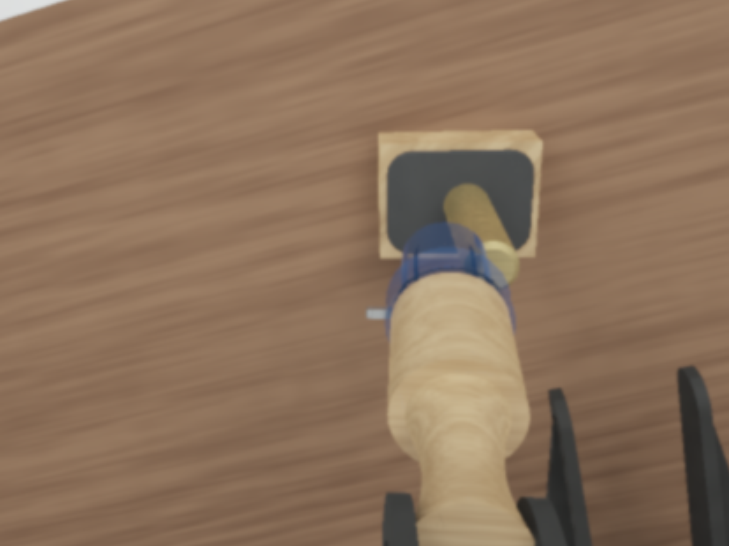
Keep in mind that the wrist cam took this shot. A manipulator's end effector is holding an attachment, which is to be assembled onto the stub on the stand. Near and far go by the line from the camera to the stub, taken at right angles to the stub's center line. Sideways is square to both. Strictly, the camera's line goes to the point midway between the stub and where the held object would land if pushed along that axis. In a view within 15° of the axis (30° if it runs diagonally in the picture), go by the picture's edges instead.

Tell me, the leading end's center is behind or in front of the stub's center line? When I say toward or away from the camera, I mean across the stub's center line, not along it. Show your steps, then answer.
Leading end at (444, 259), stub at (492, 269)
Gap along the axis ≈ 1.4 mm
Pushed straight on, it lands at (443, 257)
Its miss has a component of 26.1 px toward the viewer
Scale that way ≈ 3.44 px/mm
Offset = 26.1 / 3.44 = 7.6 mm
Final answer: in front
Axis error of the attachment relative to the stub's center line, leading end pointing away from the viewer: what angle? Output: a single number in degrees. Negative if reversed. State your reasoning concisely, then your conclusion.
Leading end at (444, 259)
50 mm back along its center line: (453, 367)
If it were straight, that would be at (467, 346)
The difference has a component of 17.3 px away from the viewer
At about 4.22 px/mm, that's 17.3 / 4.22 = 4.1 mm
Its rear end leans asin(4.1 / 50) = 5° that way, so its leading end points toward the viewer
Final answer: -5
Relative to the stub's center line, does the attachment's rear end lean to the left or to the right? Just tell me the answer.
left
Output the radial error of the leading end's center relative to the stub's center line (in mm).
13.6
